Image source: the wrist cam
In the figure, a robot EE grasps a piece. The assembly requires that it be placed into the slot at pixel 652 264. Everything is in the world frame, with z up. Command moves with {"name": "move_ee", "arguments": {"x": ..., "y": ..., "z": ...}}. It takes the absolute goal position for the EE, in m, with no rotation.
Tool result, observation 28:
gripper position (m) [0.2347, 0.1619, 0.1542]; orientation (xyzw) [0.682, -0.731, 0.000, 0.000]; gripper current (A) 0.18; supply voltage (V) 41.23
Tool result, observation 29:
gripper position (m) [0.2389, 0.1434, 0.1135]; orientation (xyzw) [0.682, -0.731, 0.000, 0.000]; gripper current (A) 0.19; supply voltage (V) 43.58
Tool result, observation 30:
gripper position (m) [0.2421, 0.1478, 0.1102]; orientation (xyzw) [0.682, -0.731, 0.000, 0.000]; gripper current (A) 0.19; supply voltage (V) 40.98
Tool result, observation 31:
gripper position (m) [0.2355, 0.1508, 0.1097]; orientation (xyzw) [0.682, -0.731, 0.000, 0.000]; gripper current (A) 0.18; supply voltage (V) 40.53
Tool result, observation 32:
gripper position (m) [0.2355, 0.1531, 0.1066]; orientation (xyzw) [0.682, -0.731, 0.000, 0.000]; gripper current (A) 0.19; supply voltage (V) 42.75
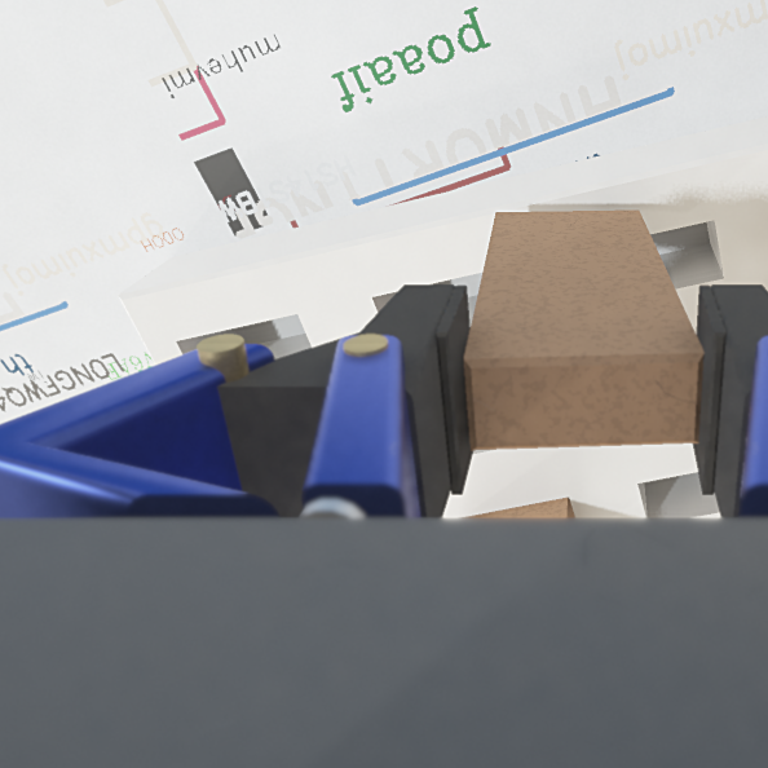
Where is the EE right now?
[0.2355, 0.1531, 0.1066]
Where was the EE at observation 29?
[0.2389, 0.1434, 0.1135]
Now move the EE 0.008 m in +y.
{"name": "move_ee", "arguments": {"x": 0.2355, "y": 0.1611, "z": 0.1066}}
